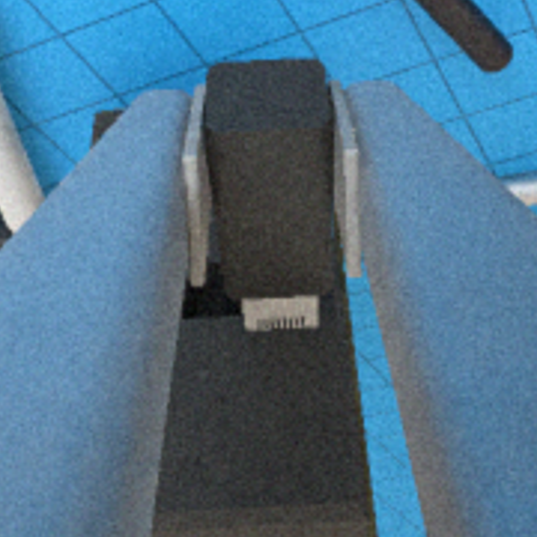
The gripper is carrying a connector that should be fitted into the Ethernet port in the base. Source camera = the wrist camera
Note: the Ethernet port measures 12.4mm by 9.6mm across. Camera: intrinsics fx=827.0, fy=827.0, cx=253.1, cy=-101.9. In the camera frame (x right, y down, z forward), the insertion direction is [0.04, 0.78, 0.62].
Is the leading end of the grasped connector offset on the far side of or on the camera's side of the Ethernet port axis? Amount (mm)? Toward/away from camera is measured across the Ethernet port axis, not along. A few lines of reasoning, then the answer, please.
Tip at [280, 308], Ethernet port at [205, 295]
Gap along the axis ≈ 2.5 mm
Pushed straight in, it lands at [281, 315]
Its miss has a component of 29.5 px towards the camera
Scale that way ≈ 5.94 px/mm
Offset = 29.5 / 5.94 = 5.0 mm
Final answer: camera's side, 5.0 mm

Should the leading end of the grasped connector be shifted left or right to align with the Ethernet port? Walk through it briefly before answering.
Tip at [280, 308], Ethernet port at [205, 295]
Gap along the axis ≈ 2.5 mm
Pushed straight in, it lands at [281, 315]
Its miss has a component of 73.0 px right
Scale that way ≈ 5.93 px/mm
Offset = 73.0 / 5.93 = 12.3 mm
Final answer: left

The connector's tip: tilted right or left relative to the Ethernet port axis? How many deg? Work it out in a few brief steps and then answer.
Tip at [280, 308]
50 mm back along its center line: [268, 123]
If it were straight, that would be at [272, 122]
The difference has a component of 4.3 px left
At about 7.82 px/mm, that's 4.3 / 7.82 = 0.5 mm
Its rear end leans asin(0.5 / 50) = 1° that way, so its tip points right
Final answer: right, 1 deg

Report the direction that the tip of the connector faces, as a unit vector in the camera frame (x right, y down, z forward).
[0.05, 0.78, 0.62]

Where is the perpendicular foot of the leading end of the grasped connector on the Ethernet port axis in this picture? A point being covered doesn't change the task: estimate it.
[204, 288]
